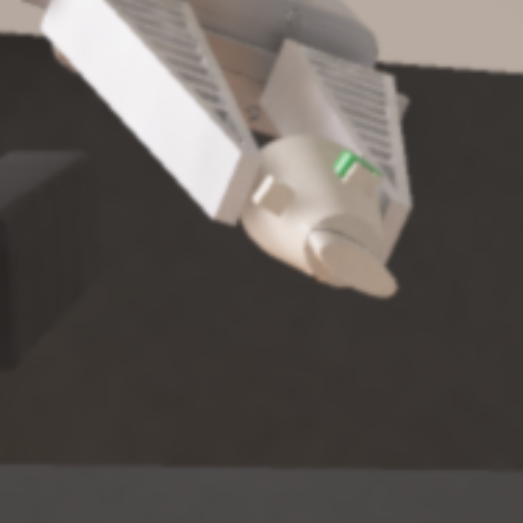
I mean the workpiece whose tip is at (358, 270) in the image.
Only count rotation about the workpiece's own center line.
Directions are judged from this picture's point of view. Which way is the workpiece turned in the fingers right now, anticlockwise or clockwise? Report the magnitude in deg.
14° clockwise
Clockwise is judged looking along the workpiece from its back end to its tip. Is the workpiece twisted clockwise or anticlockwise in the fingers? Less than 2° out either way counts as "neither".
anticlockwise
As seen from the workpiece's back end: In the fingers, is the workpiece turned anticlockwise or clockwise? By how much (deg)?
14° anticlockwise
